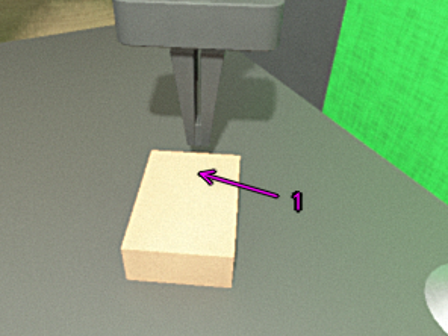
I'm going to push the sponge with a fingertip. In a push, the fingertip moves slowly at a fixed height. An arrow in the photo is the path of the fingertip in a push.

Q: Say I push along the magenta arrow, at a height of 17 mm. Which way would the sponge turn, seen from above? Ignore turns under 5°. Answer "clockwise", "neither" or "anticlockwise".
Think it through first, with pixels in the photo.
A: The push goes from (276, 196) to (200, 173).
In the photo, it goes mostly left.
The center of mass is at (187, 212).
The push's line passes above the center of mass.
Pushing left, above the center of mass, turns it counterclockwise.
Answer: anticlockwise
